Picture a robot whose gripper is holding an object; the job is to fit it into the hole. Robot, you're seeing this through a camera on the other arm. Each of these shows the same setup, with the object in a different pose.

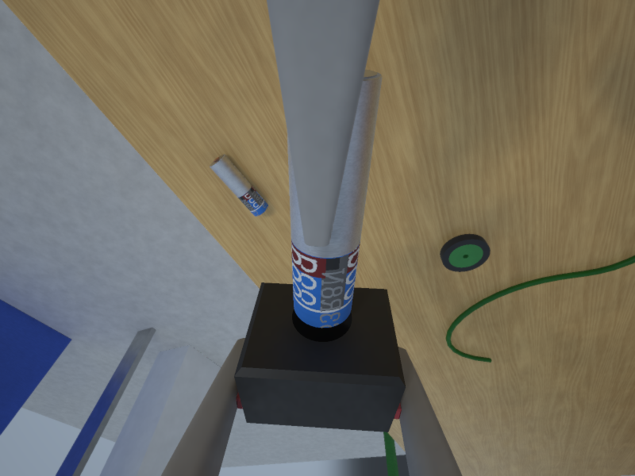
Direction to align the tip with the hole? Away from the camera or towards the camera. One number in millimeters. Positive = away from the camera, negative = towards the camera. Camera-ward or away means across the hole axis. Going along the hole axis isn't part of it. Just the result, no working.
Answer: 0.0
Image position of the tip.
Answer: (322, 304)
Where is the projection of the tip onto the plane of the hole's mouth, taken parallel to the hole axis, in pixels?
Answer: (322, 315)
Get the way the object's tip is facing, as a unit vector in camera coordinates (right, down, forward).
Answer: [-0.02, 0.81, 0.59]

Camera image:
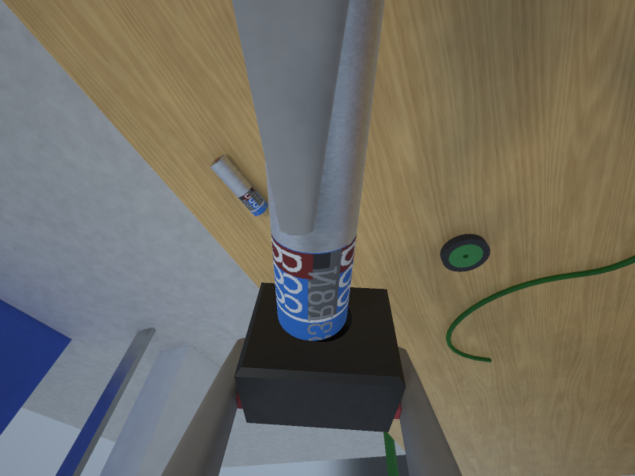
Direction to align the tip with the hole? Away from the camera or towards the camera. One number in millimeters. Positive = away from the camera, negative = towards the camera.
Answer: +11.7
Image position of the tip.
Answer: (312, 312)
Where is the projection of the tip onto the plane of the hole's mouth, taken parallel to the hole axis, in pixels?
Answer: (311, 347)
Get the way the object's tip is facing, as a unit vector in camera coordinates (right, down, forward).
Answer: [-0.02, 0.82, 0.57]

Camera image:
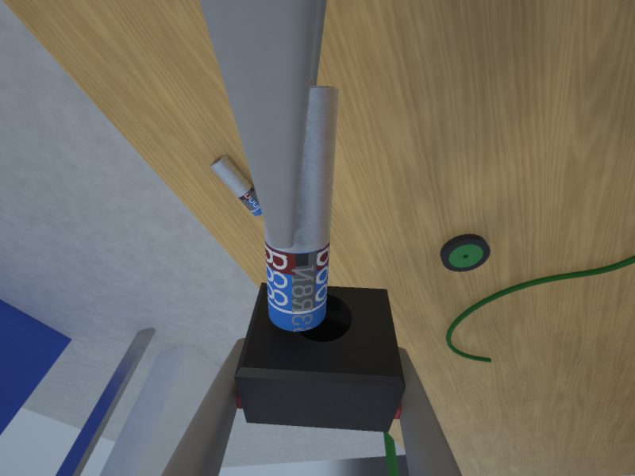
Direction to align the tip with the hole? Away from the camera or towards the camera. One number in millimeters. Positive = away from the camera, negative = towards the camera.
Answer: +0.2
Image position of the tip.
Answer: (297, 311)
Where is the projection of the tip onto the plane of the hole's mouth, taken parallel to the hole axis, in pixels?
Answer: (297, 316)
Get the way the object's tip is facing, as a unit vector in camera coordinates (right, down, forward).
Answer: [-0.03, 0.89, 0.45]
